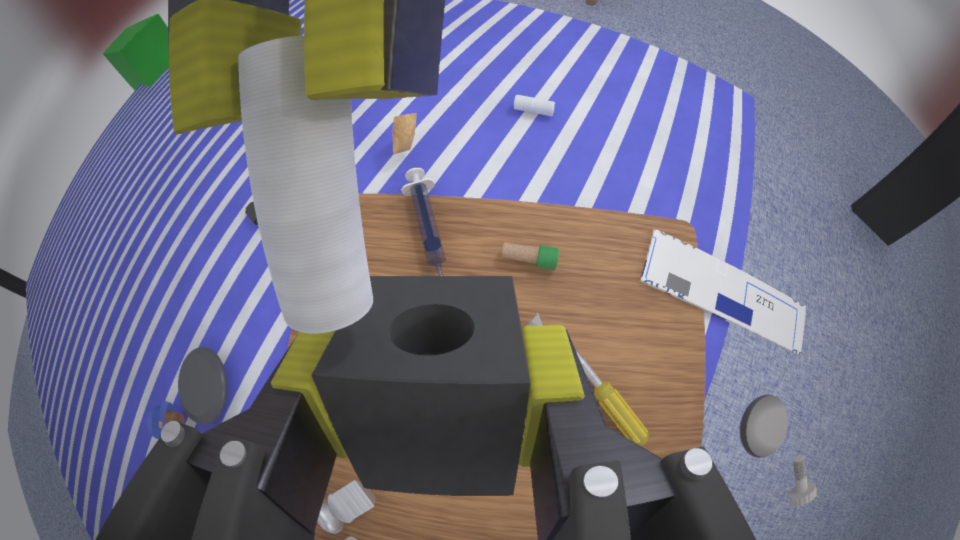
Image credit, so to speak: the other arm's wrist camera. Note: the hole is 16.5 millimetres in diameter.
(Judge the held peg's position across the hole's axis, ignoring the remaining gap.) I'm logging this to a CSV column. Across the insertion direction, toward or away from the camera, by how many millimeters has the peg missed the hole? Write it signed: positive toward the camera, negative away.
1
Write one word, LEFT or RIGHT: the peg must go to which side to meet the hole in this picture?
RIGHT
